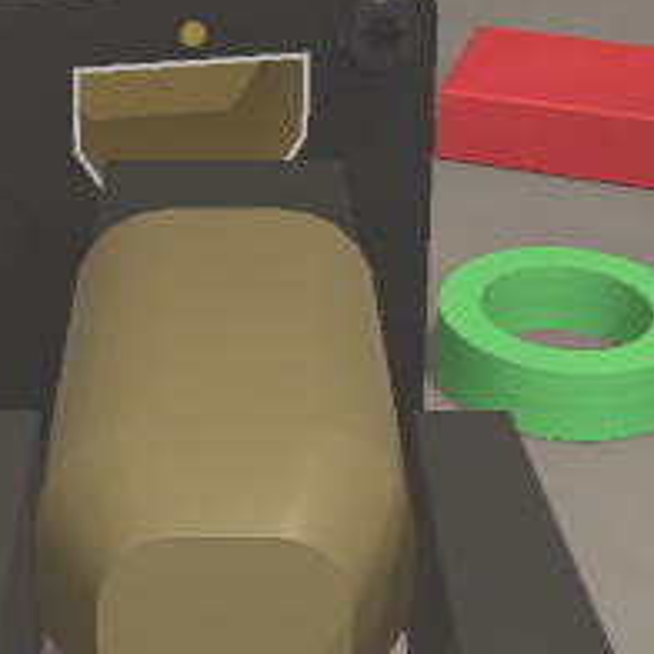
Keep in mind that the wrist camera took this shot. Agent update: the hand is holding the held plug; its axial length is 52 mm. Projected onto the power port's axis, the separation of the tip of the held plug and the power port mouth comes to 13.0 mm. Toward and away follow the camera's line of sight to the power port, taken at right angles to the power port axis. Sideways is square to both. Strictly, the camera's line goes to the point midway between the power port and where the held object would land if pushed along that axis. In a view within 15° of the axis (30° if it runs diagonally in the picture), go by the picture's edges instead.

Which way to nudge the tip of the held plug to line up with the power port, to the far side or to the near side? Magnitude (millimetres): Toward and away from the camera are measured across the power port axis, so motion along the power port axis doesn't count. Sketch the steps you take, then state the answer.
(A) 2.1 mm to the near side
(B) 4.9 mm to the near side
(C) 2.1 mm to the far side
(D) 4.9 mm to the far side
Tip at (224, 225), power port at (192, 129)
Gap along the axis ≈ 13.0 mm
Pushed straight in, it lands at (193, 153)
Its miss has a component of 23.2 px to the far side
Scale that way ≈ 11.02 px/mm
Offset = 23.2 / 11.02 = 2.1 mm
=> A
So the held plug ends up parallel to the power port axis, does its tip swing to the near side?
yes
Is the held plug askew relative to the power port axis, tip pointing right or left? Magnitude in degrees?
right, 9°
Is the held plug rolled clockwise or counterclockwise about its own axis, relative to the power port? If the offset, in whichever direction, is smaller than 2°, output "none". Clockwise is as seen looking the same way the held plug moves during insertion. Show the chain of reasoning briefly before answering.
Across its tip, its midline runs from (106, 225) to (342, 225)
Matched to the power port, that would run from (106, 225) to (342, 225)
So it's rolled about 0°
=> none
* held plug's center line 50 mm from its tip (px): (224, 608)
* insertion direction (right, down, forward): [-0.20, -0.27, 0.94]
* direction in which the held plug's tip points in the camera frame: [0.00, -0.21, 0.98]
